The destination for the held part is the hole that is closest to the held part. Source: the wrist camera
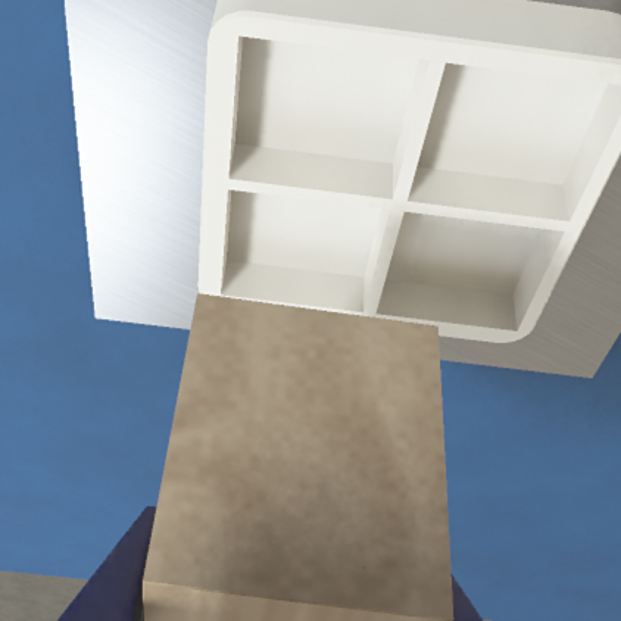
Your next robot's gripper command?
Shift the held part 1.6 mm toward the camera. Then slide it straight in.

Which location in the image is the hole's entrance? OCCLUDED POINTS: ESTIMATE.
[321, 123]

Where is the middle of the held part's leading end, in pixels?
[301, 378]

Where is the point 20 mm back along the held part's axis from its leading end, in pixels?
[295, 466]

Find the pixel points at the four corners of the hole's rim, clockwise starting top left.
[238, 35], [429, 60], [392, 199], [228, 178]

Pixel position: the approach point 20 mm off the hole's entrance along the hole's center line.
[317, 174]

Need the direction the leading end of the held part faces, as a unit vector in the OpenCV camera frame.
[0.07, -0.74, 0.67]

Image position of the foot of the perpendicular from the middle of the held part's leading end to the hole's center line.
[302, 373]

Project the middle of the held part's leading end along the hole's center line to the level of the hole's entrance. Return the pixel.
[320, 128]

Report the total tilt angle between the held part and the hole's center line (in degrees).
0
